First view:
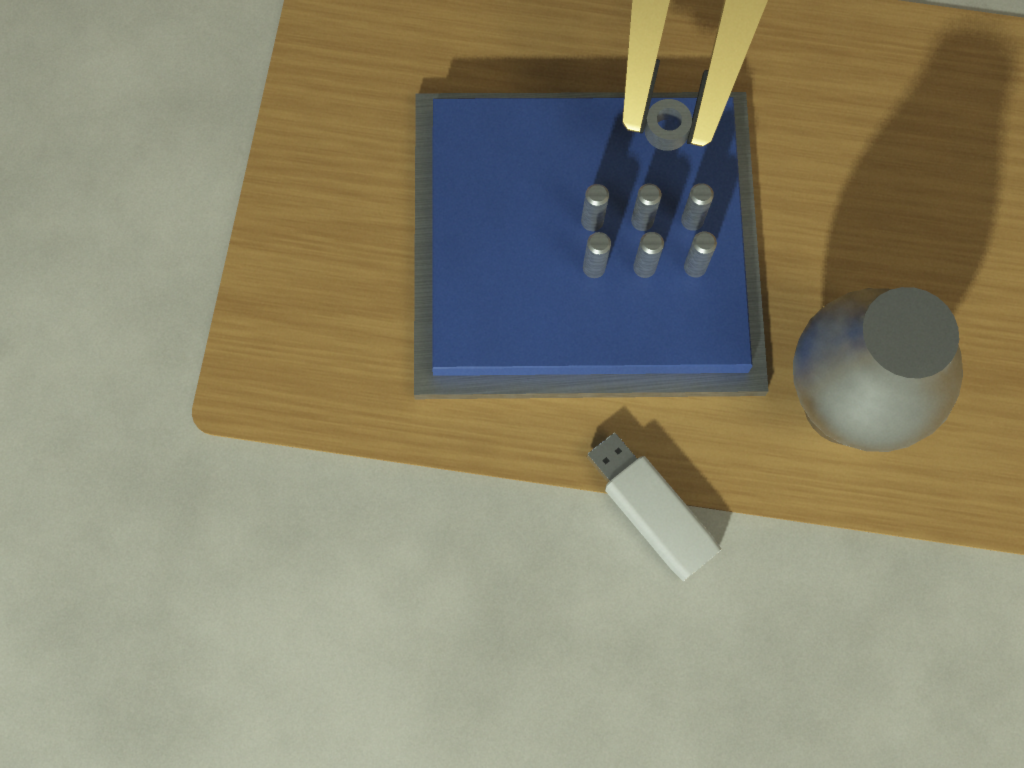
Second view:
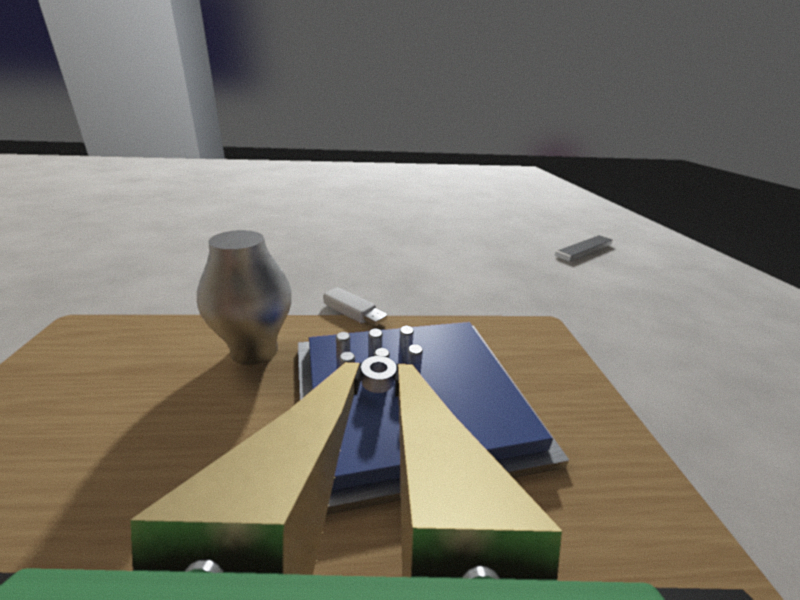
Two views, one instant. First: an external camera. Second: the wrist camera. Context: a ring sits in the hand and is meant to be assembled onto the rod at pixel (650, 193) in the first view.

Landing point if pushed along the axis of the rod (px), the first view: (666, 132)
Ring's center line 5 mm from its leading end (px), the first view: (668, 123)

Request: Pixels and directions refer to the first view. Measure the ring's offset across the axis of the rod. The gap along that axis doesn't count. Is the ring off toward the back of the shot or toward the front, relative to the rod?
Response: Toward the back

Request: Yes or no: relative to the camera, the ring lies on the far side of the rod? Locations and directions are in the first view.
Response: Yes
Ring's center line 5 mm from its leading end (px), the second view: (378, 372)
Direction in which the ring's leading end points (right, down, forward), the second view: [-0.07, 0.87, 0.49]
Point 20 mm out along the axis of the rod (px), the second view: (383, 317)
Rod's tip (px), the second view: (382, 352)
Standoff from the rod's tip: 1.2 mm
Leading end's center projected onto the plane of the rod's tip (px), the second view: (377, 383)
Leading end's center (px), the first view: (666, 131)
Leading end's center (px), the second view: (377, 381)

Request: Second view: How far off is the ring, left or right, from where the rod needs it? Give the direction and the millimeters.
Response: 1.4 mm left
